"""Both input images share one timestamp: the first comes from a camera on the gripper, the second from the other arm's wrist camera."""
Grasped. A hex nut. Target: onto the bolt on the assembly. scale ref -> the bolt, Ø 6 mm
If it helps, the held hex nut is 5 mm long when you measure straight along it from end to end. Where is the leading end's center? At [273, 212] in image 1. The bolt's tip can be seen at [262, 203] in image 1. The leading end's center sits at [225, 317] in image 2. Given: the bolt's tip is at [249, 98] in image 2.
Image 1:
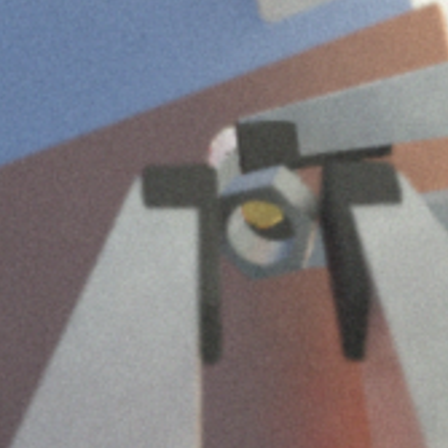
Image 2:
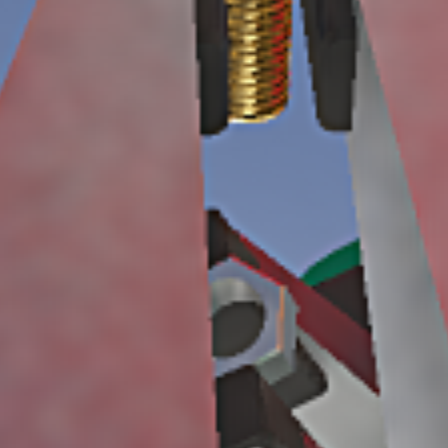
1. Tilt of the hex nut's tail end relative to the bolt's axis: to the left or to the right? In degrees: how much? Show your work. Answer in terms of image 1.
Leading end at [273, 212]
10 mm back along its center line: [248, 255]
If it were straight, that would be at [280, 224]
The difference has a component of 30.7 px to the left
At about 10.64 px/mm, that's 30.7 / 10.64 = 2.9 mm
Its tail end leans asin(2.9 / 10) = 17° that way, so its leading end points to the right
Final answer: 17° left

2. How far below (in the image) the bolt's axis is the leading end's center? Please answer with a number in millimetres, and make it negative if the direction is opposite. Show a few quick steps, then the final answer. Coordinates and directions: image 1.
Leading end at [273, 212], bolt at [262, 203]
Gap along the axis ≈ 23.5 mm
Pushed straight on, it lands at [261, 191]
Its miss has a component of 12.9 px toward the top of the picture
Scale that way ≈ 7.87 px/mm
Offset = 12.9 / 7.87 = 1.6 mm
Final answer: -1.6

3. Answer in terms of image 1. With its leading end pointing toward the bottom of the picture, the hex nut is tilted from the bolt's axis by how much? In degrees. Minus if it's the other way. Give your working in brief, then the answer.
Leading end at [273, 212]
10 mm back along its center line: [248, 255]
If it were straight, that would be at [280, 224]
The difference has a component of 32.6 px toward the bottom of the picture
At about 10.54 px/mm, that's 32.6 / 10.54 = 3.1 mm
Its tail end leans asin(3.1 / 10) = 18° that way, so its leading end points toward the top of the picture
Final answer: -18

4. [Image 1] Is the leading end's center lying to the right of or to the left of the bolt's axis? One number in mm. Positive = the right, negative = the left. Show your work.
Leading end at [273, 212], bolt at [262, 203]
Gap along the axis ≈ 23.5 mm
Pushed straight on, it lands at [261, 191]
Its miss has a component of 1.3 px to the left
Scale that way ≈ 7.89 px/mm
Offset = 1.3 / 7.89 = 0.2 mm
Final answer: -0.2
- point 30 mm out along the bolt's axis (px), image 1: [279, 236]
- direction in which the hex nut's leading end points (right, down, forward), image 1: [0.25, -0.43, 0.87]
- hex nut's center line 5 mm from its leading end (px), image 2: [239, 338]
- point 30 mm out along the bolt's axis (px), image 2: [244, 369]
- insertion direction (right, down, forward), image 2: [0.01, -0.84, -0.54]
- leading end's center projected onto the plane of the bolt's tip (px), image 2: [226, 100]
